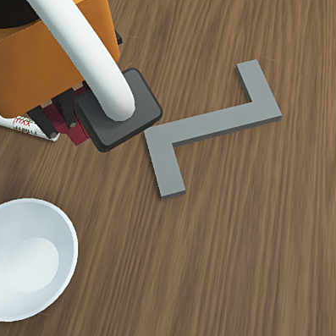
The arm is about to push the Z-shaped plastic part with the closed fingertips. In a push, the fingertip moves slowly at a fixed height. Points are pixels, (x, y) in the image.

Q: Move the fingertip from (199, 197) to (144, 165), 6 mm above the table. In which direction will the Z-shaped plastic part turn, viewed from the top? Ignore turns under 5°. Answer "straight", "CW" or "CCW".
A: CW
